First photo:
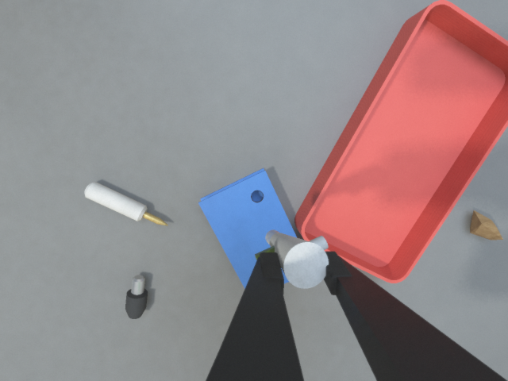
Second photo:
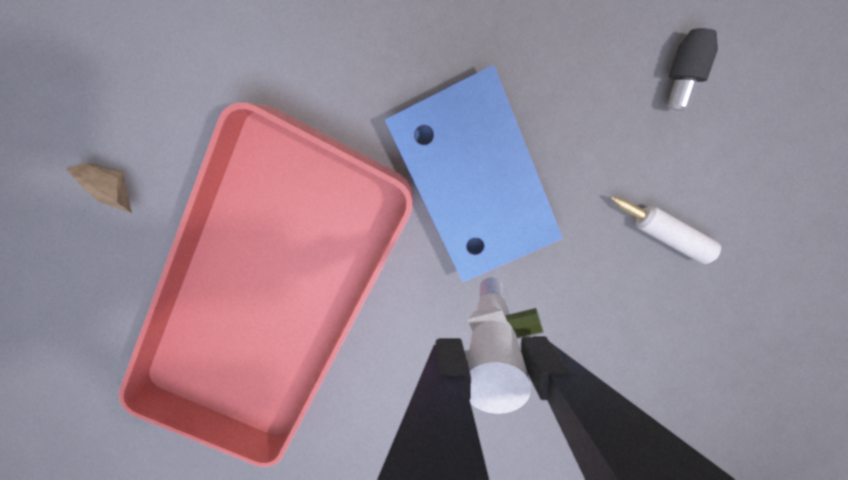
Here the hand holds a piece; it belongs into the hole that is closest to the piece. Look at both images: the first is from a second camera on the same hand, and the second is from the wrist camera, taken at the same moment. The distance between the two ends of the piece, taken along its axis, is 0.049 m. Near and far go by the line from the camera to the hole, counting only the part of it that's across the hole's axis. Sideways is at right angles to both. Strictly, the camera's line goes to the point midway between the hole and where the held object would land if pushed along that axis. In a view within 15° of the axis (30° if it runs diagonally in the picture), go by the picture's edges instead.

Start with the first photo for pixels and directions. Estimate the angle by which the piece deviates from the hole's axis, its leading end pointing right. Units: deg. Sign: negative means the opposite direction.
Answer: -6.6
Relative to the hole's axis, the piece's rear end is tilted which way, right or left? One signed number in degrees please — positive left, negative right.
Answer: -6.6
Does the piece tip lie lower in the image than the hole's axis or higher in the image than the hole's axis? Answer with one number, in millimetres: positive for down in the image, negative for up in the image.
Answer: 6.0
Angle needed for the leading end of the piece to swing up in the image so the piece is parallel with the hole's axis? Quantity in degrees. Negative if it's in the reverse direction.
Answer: 9.2
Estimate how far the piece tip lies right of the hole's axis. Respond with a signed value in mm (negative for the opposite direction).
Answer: 2.6
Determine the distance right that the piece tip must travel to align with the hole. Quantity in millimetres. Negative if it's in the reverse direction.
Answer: -2.6
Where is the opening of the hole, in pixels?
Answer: [257, 196]
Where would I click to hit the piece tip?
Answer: [272, 236]
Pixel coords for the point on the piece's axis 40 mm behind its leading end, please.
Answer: [298, 258]
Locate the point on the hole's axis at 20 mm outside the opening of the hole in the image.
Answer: [259, 203]
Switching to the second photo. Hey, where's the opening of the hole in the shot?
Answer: [475, 246]
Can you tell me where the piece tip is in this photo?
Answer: [491, 285]
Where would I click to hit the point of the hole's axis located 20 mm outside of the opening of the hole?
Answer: [480, 258]
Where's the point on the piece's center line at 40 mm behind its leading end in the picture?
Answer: [495, 363]
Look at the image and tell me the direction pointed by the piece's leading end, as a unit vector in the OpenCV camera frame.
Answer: [0.12, -0.43, 0.89]
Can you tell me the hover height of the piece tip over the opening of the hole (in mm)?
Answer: 67.7 mm
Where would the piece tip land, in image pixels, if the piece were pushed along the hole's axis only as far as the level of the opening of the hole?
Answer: [470, 235]
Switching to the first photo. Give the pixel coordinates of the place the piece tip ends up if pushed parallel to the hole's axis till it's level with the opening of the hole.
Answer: [260, 204]
